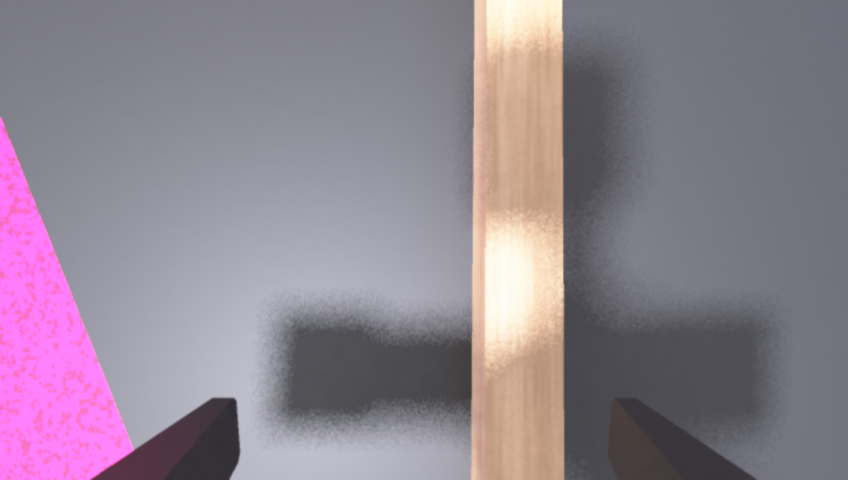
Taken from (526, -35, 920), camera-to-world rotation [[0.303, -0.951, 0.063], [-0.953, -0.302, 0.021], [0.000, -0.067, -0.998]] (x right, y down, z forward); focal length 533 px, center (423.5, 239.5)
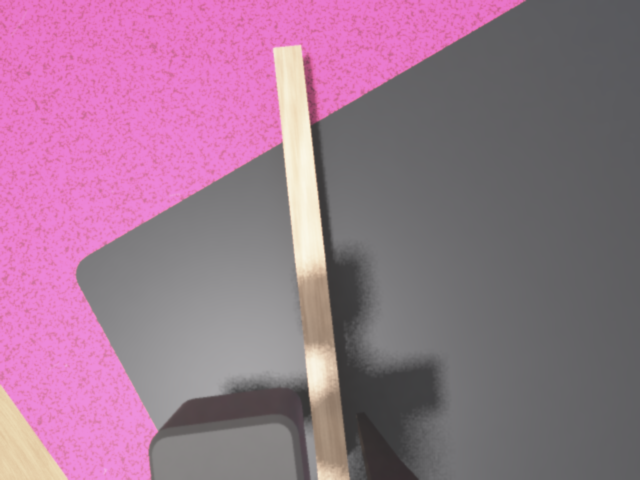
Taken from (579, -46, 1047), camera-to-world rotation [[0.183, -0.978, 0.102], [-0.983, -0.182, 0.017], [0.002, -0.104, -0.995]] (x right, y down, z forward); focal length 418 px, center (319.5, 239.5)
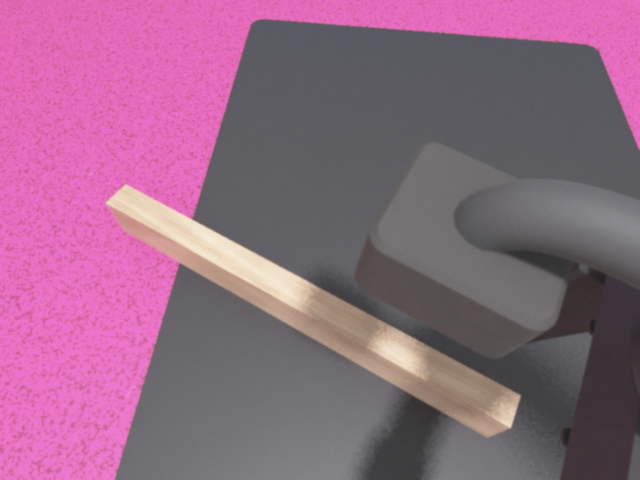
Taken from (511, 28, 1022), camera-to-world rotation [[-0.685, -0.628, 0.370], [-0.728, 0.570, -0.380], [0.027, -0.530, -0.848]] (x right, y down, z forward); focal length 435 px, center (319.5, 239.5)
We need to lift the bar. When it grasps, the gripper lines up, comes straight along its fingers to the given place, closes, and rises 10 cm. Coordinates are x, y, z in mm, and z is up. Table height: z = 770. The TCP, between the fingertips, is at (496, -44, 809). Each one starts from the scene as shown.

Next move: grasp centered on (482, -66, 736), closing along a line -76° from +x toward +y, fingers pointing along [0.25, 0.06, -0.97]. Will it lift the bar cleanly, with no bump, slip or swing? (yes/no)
no

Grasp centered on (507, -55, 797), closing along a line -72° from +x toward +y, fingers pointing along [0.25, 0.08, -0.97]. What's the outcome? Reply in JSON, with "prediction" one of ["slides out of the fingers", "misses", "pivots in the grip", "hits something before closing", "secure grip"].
{"prediction": "secure grip"}

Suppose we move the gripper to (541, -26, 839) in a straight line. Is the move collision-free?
Yes.

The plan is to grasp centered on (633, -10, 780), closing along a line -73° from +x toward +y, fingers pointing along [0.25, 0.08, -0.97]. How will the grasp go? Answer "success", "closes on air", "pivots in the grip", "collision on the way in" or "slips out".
success

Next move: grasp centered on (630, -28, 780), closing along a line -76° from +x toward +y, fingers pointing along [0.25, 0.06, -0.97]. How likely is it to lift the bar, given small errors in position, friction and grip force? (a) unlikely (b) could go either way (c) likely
c

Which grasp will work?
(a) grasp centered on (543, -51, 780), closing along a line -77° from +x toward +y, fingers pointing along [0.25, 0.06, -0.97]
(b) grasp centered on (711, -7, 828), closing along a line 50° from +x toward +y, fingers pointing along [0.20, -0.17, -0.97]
(a)

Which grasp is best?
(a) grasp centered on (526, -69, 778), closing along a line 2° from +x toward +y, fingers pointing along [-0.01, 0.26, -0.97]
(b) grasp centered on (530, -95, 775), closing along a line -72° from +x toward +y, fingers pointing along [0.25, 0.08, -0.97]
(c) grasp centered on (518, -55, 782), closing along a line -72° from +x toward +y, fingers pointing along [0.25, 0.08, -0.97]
(c)
